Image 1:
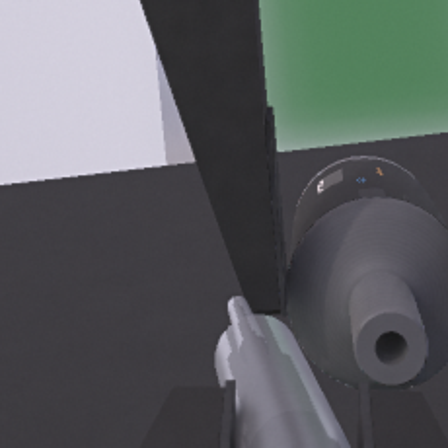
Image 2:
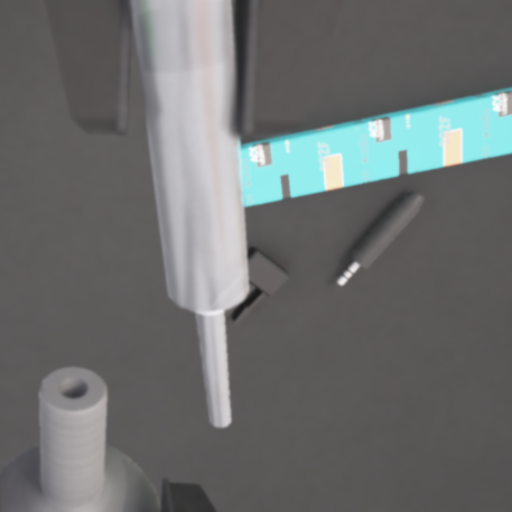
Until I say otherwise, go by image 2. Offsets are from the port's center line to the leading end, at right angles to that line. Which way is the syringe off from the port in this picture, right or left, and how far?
Right, 23.9 mm

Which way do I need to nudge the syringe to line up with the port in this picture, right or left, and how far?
Left, 23.9 mm

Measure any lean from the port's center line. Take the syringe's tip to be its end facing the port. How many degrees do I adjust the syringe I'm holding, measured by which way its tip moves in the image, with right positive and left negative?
-10°

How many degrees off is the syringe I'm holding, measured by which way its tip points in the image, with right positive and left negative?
10°

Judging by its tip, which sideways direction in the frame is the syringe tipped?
Right

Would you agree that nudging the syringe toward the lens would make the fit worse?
Yes

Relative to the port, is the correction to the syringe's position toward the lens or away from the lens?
Away from the lens

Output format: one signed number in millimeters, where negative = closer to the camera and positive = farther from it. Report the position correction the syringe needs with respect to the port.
5.0
